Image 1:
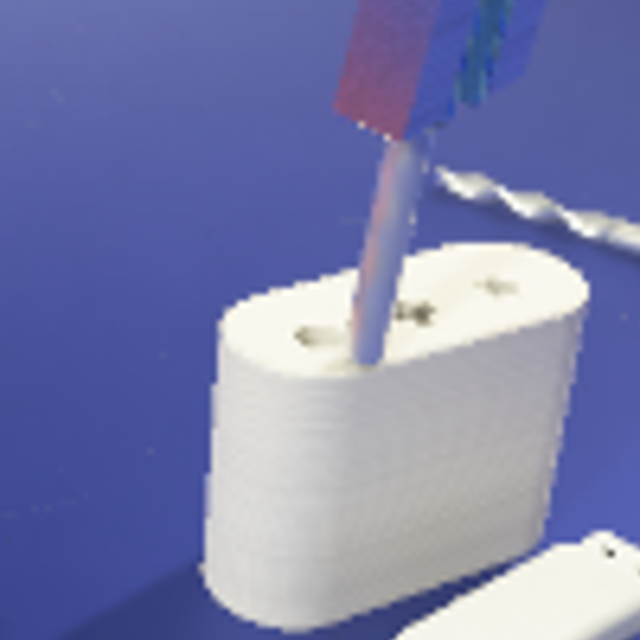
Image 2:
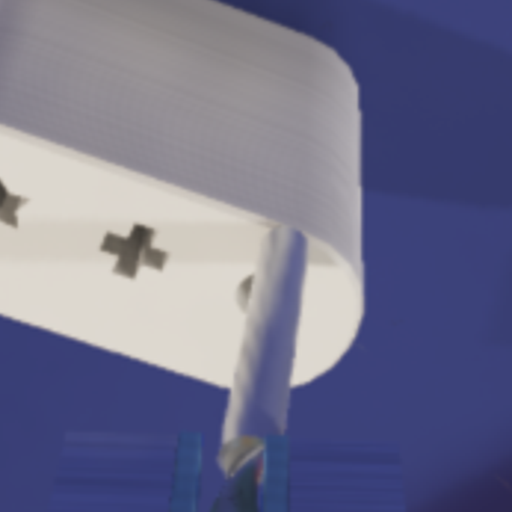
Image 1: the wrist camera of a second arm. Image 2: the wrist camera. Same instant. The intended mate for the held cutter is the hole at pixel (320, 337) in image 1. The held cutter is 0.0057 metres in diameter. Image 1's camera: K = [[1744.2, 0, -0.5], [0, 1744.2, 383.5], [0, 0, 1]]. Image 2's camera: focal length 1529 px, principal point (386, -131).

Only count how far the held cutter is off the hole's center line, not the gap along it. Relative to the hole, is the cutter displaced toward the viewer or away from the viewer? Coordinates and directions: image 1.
Toward the viewer
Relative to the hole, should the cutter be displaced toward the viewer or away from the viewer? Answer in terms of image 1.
Away from the viewer
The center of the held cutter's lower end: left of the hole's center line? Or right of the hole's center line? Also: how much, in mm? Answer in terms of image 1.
Right, 5.8 mm
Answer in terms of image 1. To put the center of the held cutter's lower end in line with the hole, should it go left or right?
Left
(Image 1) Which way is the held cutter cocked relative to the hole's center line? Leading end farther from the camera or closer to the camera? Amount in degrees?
Closer, 1.7 degrees
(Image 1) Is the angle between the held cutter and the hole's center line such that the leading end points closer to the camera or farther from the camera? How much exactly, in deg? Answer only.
Closer, 1.7 degrees
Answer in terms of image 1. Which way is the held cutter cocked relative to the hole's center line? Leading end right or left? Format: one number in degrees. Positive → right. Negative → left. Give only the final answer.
-5.2
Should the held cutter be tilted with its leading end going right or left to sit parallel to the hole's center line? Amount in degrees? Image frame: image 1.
Right, 5.2 degrees
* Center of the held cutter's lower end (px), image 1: (361, 357)
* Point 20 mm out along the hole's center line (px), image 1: (334, 205)
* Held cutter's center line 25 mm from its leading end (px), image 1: (399, 188)
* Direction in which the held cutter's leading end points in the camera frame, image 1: [-0.10, 0.86, 0.49]
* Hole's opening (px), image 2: (266, 296)
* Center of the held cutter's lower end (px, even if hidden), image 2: (285, 245)
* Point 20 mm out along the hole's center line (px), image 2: (258, 426)
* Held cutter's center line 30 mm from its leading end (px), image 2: (254, 430)
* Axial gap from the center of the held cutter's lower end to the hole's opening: 0.4 mm
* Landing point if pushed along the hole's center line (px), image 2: (285, 243)
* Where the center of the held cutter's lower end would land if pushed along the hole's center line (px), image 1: (360, 360)
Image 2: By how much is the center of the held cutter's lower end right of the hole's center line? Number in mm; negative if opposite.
1.8
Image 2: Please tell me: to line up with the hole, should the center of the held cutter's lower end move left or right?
Left
